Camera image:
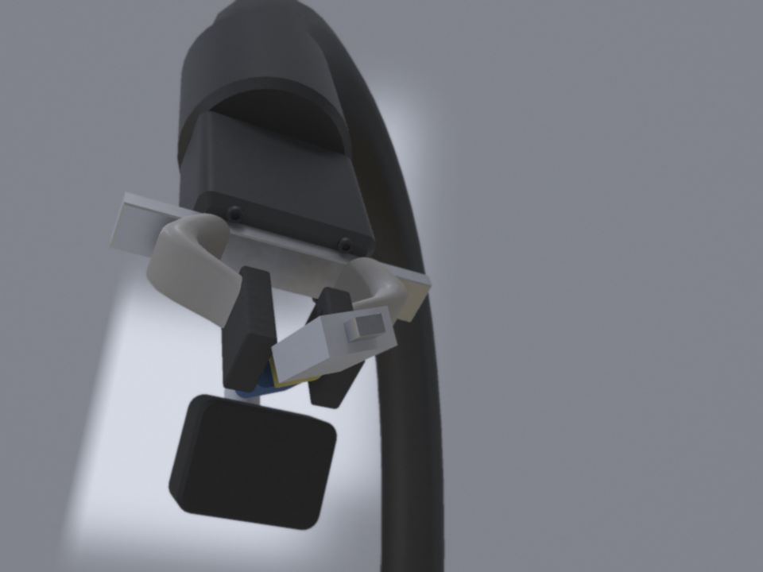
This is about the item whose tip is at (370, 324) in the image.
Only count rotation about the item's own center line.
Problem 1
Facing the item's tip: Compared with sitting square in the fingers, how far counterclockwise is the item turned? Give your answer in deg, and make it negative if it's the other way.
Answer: +21
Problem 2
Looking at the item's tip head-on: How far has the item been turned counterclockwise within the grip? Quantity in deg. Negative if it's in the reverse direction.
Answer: +21
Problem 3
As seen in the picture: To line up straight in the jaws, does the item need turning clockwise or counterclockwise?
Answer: clockwise
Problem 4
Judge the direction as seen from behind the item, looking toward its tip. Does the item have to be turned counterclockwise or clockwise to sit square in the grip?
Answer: counterclockwise
